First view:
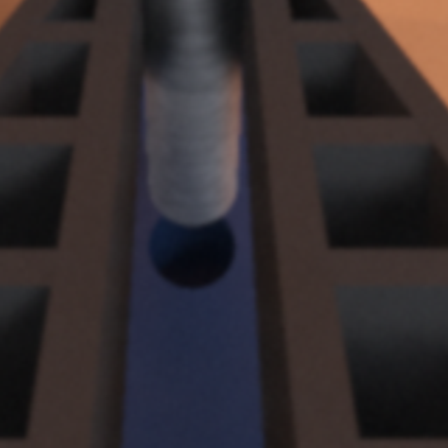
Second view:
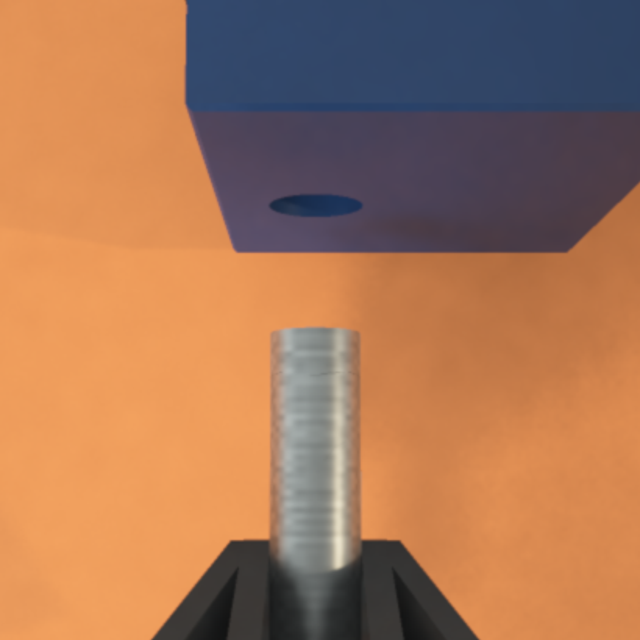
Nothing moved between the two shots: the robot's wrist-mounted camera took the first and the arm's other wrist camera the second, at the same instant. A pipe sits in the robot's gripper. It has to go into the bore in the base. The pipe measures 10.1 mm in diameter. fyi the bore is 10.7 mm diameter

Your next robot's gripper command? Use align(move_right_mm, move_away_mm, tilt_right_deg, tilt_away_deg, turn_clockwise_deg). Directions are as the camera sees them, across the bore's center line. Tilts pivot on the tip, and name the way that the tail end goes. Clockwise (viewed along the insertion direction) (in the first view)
align(-0.1, 0.1, 0, 0, 0)

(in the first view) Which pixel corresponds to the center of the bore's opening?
(192, 245)

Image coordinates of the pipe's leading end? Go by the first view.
(192, 183)

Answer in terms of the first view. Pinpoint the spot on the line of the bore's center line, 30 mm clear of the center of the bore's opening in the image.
(192, 107)

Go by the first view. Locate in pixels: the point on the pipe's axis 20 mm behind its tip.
(192, 83)

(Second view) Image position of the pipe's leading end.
(315, 333)

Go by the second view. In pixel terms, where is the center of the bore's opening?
(315, 206)

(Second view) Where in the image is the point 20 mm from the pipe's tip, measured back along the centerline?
(315, 514)

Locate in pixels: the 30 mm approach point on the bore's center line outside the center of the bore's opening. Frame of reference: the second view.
(315, 471)

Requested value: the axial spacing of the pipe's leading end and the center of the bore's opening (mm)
15

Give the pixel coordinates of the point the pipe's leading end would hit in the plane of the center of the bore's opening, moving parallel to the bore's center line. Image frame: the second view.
(315, 205)

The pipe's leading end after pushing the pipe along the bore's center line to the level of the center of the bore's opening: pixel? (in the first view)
(192, 246)
